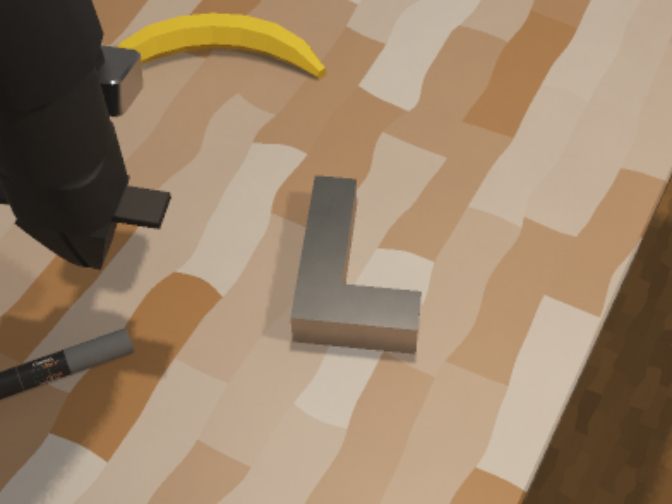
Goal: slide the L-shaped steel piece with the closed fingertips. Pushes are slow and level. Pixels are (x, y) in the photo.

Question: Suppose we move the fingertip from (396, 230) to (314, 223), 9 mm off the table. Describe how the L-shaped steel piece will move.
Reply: It slides, and turns counterclockwise by about 30° (seen from above).

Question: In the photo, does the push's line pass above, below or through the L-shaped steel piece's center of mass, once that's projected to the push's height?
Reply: Above it

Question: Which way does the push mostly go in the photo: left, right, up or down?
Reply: left
